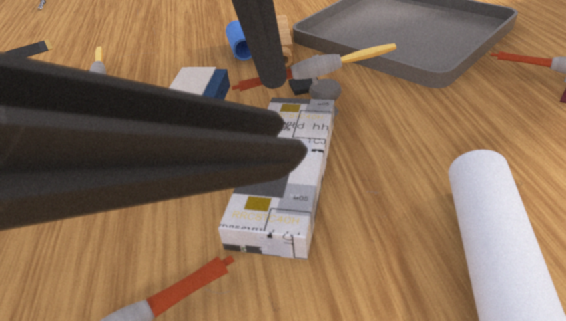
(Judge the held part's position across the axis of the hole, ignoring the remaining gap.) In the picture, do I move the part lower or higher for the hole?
Move it lower in the picture.
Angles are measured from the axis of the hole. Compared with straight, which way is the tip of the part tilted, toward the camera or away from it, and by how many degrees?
Toward the camera, 6.4°
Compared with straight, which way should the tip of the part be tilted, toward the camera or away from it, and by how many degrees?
Away from the camera, 6.4°
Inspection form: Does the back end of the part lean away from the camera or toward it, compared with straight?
The back end leans 6.4° away from the camera.
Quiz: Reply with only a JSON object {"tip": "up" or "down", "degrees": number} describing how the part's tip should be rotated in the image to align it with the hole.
{"tip": "up", "degrees": 14.0}
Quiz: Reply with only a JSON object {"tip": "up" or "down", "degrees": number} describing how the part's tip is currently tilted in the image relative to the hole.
{"tip": "down", "degrees": 14.0}
